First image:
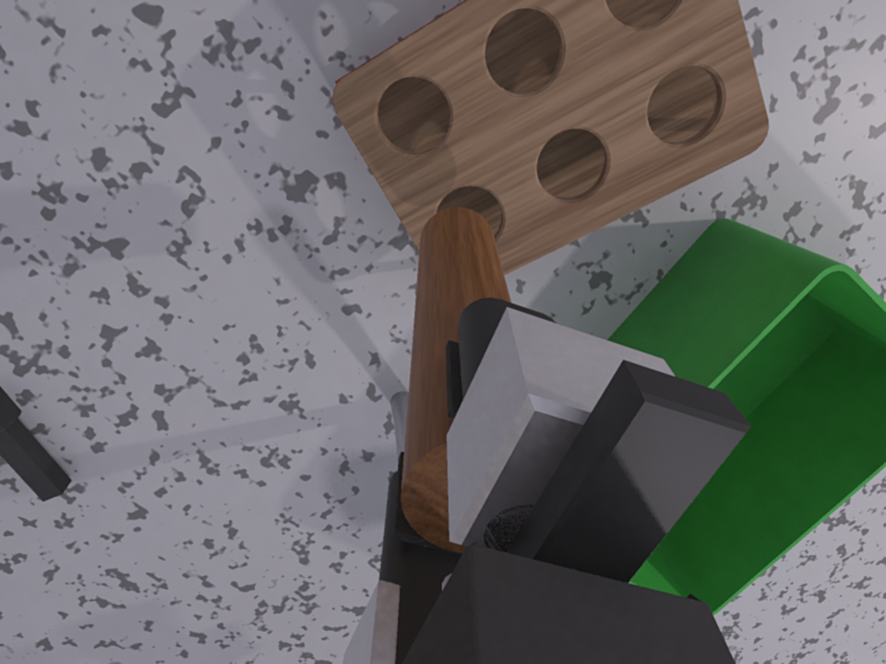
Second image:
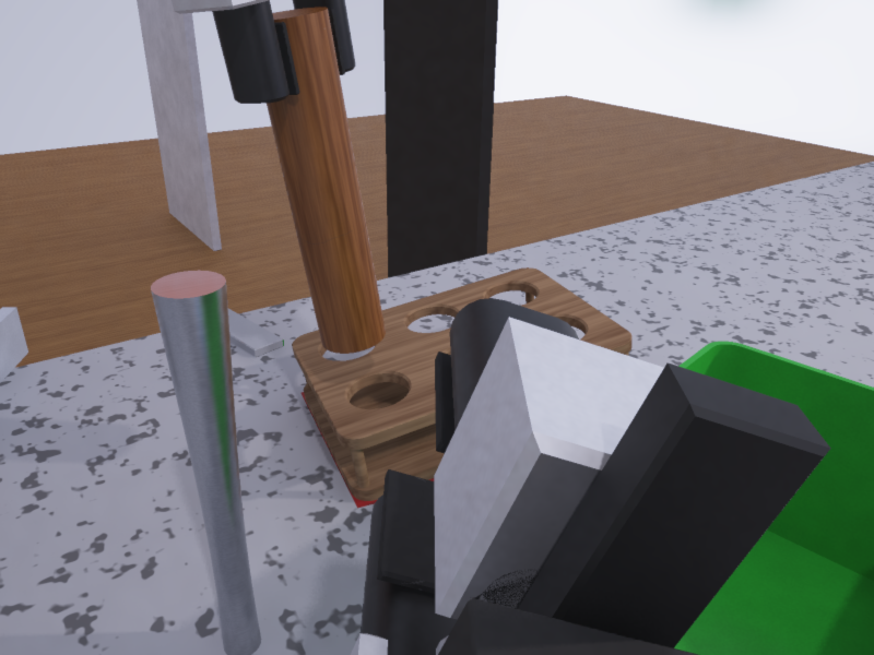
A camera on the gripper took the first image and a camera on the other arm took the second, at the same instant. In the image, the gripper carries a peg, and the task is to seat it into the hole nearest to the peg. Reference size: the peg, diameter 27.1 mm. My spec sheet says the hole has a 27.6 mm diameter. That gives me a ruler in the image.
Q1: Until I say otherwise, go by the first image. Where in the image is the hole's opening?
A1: (469, 220)

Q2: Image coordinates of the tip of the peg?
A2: (456, 243)

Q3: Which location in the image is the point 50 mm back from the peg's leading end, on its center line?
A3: (462, 303)

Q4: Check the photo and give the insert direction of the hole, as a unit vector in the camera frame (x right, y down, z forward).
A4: [-0.01, -0.48, 0.88]

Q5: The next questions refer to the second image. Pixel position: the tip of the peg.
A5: (353, 336)

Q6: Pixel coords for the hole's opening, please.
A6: (378, 389)

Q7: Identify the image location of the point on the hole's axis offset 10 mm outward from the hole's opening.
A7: (374, 370)

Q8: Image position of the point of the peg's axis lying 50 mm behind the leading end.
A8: (331, 225)

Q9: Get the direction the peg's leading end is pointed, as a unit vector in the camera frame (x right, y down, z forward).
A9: [0.12, 0.86, 0.49]

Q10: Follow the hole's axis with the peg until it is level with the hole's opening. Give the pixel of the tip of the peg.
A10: (364, 389)

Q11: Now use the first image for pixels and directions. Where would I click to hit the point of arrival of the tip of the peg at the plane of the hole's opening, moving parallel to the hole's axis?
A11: (454, 220)

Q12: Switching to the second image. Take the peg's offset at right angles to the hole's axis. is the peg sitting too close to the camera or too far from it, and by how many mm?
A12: too far from the camera, 1.6 mm

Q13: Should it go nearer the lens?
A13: Yes
